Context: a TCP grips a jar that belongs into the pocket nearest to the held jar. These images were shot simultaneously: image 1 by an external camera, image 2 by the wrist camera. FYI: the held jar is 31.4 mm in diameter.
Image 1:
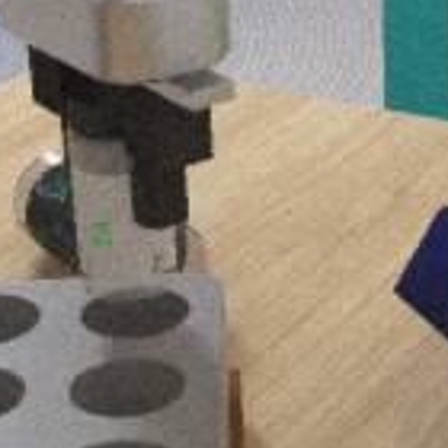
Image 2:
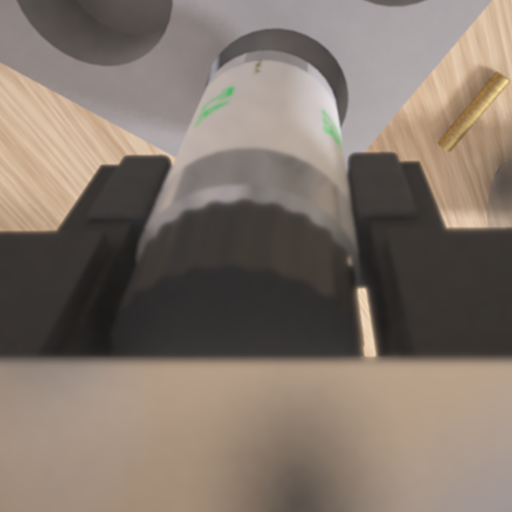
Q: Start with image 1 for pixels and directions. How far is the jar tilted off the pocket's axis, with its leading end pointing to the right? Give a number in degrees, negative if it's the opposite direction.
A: 0

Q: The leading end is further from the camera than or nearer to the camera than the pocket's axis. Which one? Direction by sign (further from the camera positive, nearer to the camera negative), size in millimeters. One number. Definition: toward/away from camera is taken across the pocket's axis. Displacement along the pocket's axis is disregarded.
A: -1.8

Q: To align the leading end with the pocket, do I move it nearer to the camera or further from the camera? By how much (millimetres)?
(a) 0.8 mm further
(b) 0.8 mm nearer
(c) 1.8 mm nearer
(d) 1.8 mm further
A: d
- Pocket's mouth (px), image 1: [135, 312]
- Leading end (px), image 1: [130, 283]
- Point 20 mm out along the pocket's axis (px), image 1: [130, 259]
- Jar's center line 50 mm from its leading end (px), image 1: [118, 146]
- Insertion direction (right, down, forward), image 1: [0.02, 0.91, 0.42]
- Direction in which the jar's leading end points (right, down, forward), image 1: [0.02, 0.91, 0.42]
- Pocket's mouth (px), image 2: [276, 101]
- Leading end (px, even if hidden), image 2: [269, 114]
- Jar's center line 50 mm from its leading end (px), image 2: [252, 250]
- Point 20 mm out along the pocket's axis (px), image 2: [273, 136]
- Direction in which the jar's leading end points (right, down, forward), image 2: [0.02, -0.56, 0.83]
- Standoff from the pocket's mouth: 11.9 mm
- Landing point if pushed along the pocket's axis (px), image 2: [272, 95]
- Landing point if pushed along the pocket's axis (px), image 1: [132, 314]

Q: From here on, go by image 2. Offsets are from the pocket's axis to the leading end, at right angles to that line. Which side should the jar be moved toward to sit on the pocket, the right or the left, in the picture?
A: right

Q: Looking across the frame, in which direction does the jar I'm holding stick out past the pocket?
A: To the left.
